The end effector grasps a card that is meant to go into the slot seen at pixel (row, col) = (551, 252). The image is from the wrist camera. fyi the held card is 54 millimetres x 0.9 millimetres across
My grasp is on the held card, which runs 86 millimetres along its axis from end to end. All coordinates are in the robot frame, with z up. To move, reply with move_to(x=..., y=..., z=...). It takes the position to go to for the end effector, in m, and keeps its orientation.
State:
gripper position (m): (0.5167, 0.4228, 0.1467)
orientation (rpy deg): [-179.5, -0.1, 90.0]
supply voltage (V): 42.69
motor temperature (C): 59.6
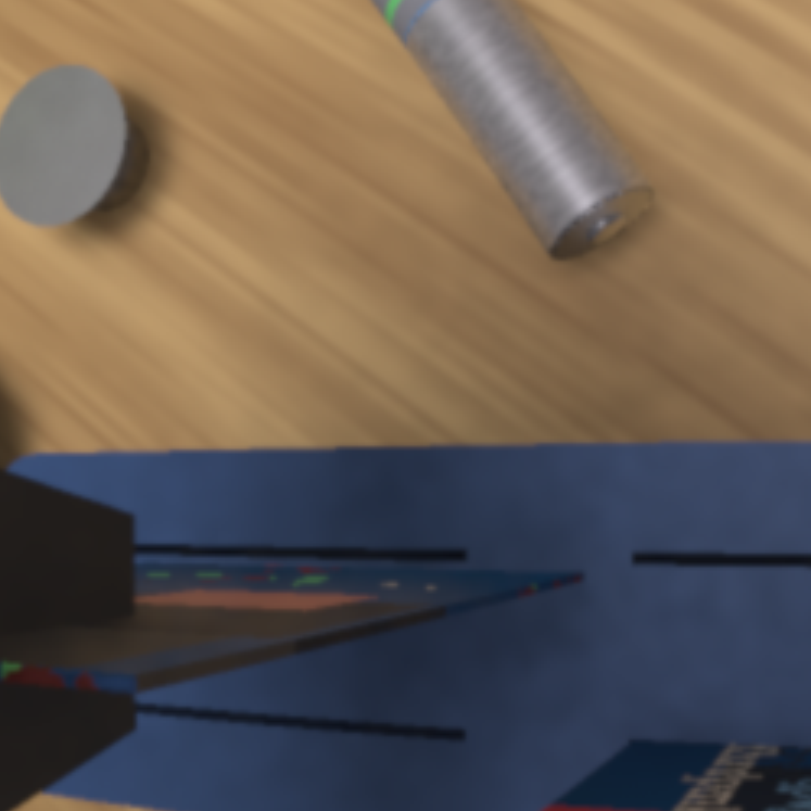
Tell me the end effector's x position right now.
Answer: 0.5167 m
